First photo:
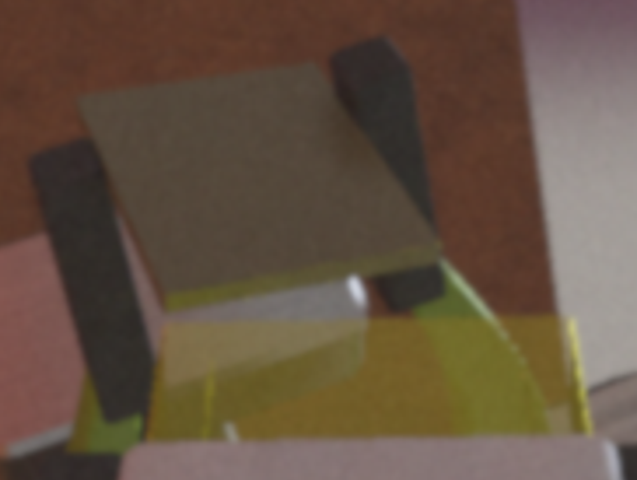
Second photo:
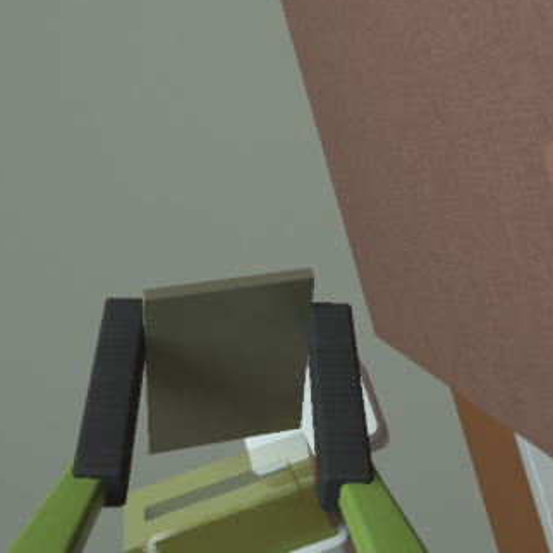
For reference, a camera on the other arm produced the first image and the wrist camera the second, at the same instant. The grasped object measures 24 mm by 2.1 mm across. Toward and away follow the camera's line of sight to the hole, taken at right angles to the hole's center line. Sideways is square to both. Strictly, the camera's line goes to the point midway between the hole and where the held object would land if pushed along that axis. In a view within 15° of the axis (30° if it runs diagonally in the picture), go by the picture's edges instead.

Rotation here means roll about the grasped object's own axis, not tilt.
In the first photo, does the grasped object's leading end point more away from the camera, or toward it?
Toward

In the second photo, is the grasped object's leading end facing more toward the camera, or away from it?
Away

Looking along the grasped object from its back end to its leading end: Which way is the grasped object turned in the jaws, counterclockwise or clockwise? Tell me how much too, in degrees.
Counterclockwise, 12°
